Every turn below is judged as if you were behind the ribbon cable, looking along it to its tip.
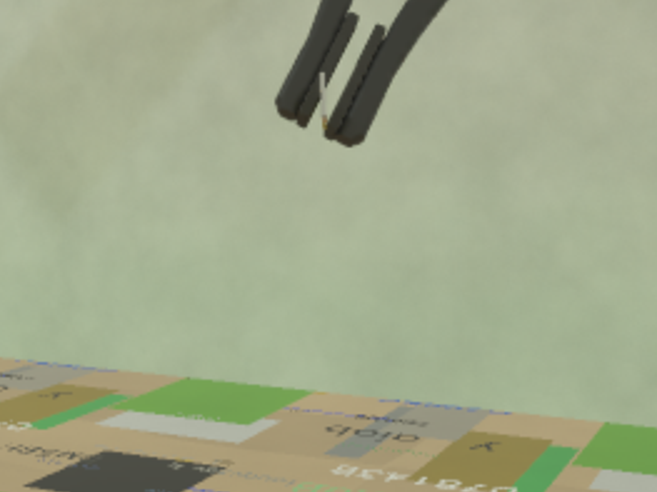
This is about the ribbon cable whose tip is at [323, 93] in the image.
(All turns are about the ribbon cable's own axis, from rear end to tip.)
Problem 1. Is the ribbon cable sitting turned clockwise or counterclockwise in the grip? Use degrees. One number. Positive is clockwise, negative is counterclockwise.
27.4

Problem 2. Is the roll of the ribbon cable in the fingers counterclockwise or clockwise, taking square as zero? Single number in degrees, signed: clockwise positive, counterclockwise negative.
27.4
